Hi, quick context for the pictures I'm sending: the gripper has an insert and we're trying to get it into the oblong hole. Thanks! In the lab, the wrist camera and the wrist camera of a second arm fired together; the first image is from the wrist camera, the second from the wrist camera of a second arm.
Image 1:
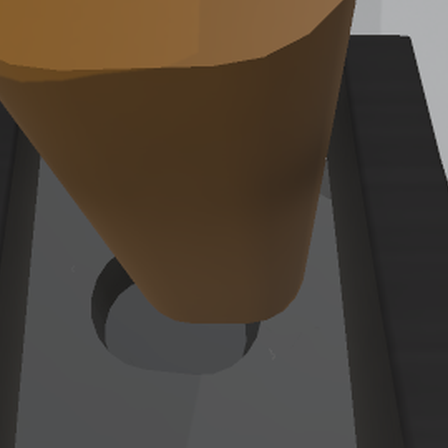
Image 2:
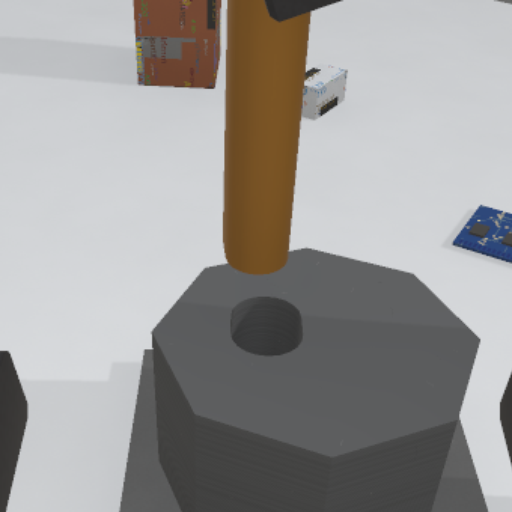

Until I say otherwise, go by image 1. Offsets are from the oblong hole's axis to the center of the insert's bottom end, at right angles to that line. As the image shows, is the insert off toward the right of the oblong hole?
Yes

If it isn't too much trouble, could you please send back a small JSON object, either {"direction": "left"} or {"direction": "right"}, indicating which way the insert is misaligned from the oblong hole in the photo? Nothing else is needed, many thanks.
{"direction": "right"}

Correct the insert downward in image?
Yes

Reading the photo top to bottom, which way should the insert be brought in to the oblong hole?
Toward the bottom

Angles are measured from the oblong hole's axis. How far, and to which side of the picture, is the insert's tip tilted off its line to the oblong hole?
4.7° to the right

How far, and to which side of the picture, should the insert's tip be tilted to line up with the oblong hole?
4.7° to the left

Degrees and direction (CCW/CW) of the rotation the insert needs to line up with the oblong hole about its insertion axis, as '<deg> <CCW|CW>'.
6.1 CW

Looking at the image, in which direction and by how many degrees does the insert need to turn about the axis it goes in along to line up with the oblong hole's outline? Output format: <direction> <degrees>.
clockwise 6.1
